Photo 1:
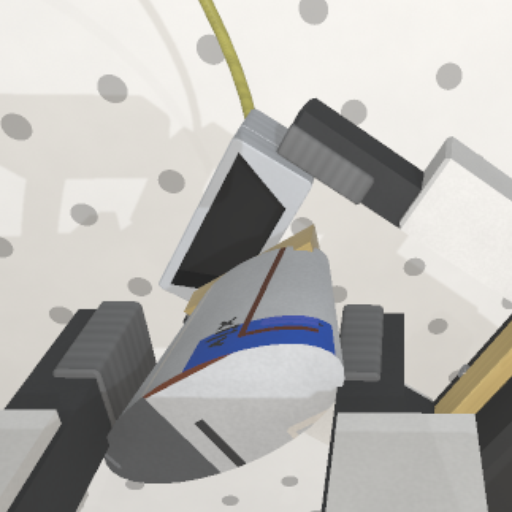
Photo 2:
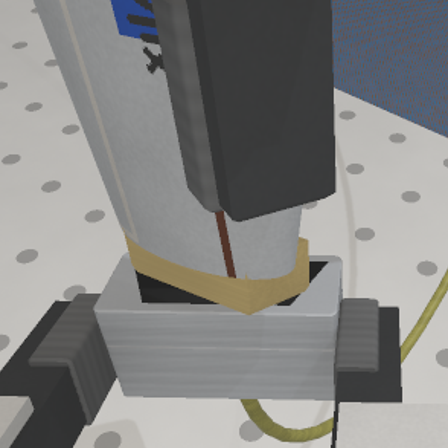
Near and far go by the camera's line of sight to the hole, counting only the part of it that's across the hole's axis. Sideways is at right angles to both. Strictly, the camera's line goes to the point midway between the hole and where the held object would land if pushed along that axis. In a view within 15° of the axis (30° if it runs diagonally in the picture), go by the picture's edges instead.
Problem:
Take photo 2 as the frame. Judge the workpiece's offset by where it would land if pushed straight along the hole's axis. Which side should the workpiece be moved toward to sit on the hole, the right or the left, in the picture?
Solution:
right
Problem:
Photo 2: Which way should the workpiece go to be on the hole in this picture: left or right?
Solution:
right
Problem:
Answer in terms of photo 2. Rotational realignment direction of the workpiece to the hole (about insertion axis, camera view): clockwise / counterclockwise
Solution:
counterclockwise
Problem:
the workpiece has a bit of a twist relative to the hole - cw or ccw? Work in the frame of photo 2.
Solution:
cw
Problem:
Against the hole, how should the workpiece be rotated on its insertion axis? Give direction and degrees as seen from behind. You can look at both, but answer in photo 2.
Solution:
Anticlockwise 27°
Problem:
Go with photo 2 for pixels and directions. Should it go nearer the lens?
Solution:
No
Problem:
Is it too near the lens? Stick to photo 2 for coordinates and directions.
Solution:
Yes
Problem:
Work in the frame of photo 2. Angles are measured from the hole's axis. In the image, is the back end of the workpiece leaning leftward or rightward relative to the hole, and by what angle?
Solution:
Rightward, 2°
